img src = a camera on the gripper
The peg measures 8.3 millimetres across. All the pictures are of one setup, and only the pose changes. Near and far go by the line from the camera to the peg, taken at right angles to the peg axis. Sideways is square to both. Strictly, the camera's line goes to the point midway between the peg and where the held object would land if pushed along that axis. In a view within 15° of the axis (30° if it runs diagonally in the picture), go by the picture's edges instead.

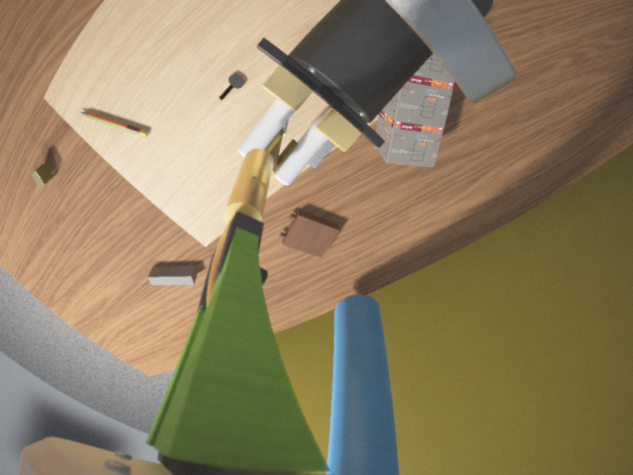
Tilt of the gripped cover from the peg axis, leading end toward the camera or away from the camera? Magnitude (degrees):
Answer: Away, 2 degrees
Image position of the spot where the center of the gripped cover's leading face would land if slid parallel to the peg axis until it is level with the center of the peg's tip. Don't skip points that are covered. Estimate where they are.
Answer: [259, 159]
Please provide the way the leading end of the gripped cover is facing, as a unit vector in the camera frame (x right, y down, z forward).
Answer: [-0.02, -0.68, 0.73]

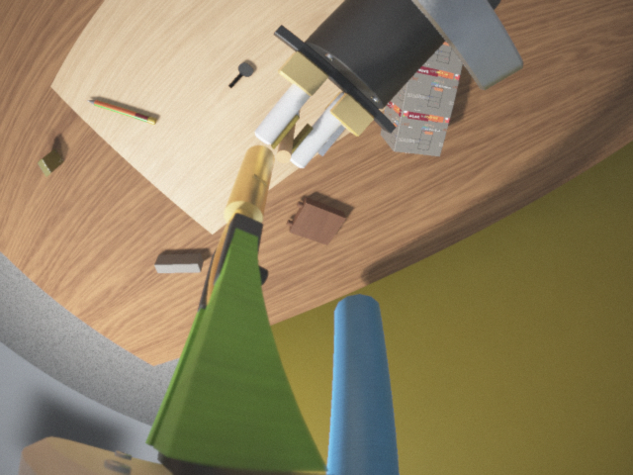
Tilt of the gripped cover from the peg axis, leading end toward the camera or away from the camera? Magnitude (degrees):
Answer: Away, 2 degrees
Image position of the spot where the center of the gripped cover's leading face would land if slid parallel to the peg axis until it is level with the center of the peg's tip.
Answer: [263, 146]
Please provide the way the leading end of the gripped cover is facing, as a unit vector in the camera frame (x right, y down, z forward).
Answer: [-0.01, -0.70, 0.72]

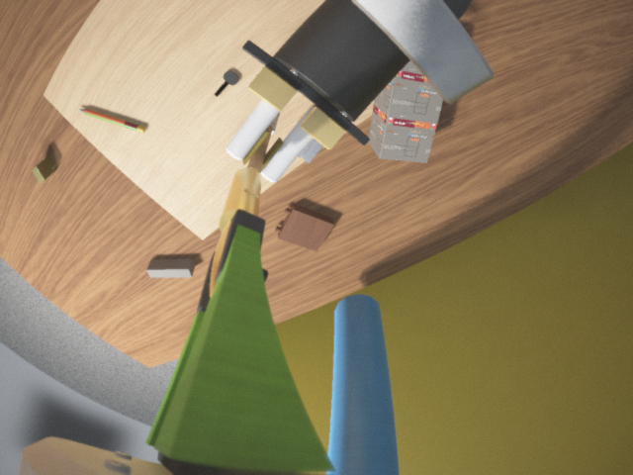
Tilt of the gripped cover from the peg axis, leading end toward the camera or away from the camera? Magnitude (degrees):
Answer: Away, 14 degrees
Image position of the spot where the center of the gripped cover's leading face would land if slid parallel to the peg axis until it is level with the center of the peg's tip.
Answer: [250, 172]
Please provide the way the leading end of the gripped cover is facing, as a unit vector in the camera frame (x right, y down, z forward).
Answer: [-0.12, -0.55, 0.82]

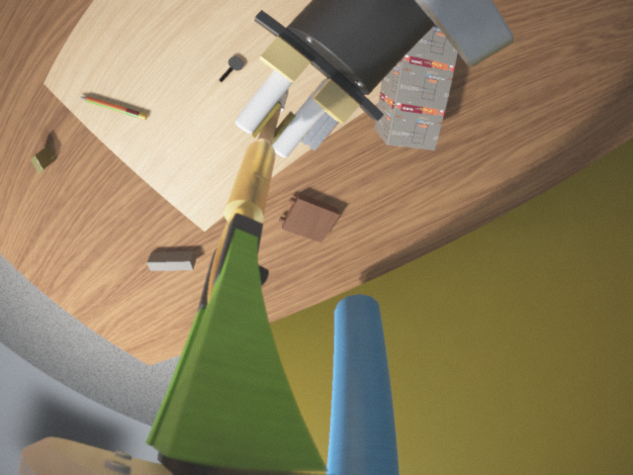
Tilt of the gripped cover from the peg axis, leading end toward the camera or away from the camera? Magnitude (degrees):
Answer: 0 degrees
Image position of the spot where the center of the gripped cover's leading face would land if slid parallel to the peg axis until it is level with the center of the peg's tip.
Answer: [263, 145]
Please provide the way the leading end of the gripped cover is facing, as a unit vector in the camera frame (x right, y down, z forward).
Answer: [0.00, -0.72, 0.69]

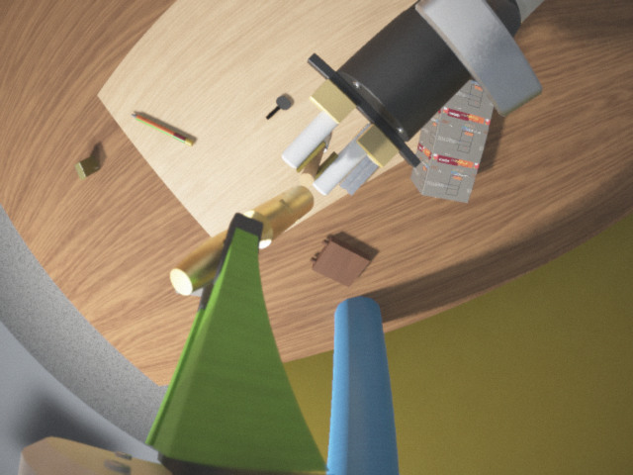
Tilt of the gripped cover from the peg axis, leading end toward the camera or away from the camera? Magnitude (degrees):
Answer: Away, 9 degrees
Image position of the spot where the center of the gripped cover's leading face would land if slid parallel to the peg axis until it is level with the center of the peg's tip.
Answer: [305, 186]
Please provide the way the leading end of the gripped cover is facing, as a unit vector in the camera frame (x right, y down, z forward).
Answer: [0.33, -0.36, 0.87]

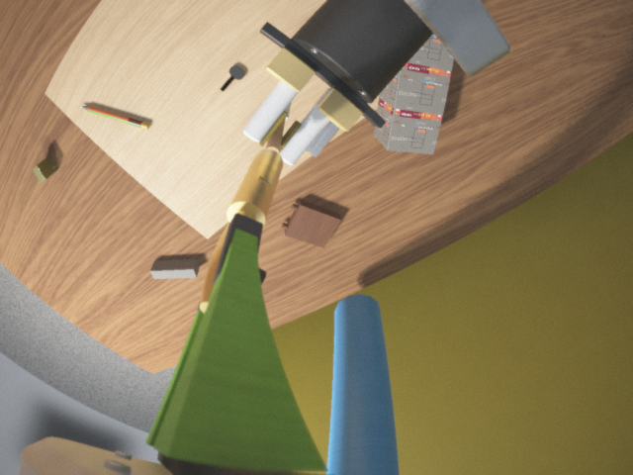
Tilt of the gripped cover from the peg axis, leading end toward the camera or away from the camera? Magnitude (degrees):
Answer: Away, 2 degrees
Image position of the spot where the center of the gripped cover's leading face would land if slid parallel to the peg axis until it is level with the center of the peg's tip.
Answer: [271, 151]
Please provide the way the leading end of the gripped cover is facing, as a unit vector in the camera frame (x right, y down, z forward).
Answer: [0.06, -0.67, 0.74]

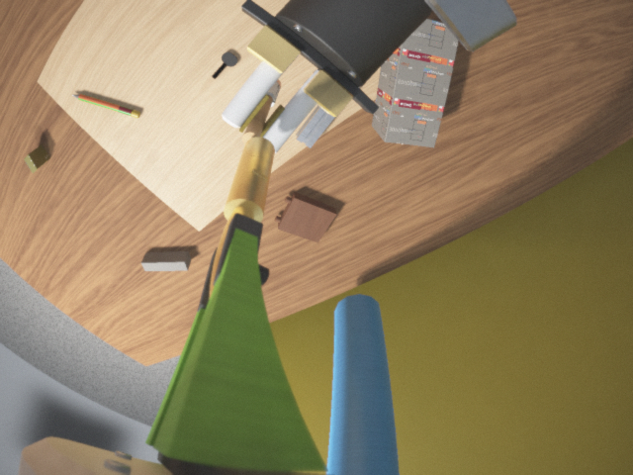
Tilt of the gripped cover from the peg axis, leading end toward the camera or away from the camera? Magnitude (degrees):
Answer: Toward, 2 degrees
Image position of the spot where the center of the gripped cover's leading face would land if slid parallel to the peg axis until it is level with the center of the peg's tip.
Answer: [260, 147]
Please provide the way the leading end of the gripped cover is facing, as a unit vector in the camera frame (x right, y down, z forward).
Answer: [-0.01, -0.75, 0.66]

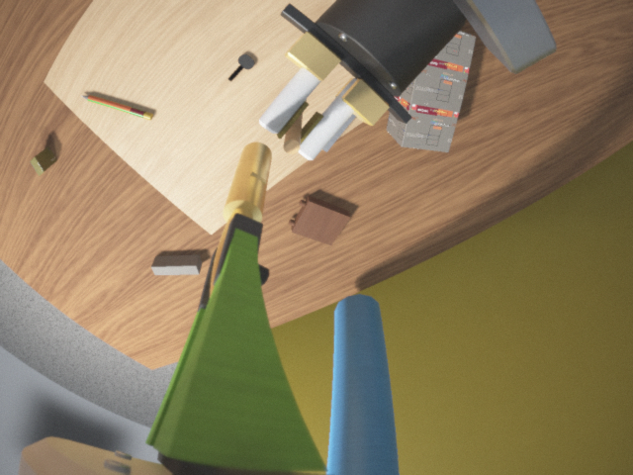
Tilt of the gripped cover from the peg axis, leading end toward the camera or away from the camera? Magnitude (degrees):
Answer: Away, 1 degree
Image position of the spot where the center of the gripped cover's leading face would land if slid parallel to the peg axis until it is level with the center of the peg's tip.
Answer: [257, 154]
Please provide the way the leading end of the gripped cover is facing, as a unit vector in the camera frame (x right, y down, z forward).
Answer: [-0.03, -0.72, 0.69]
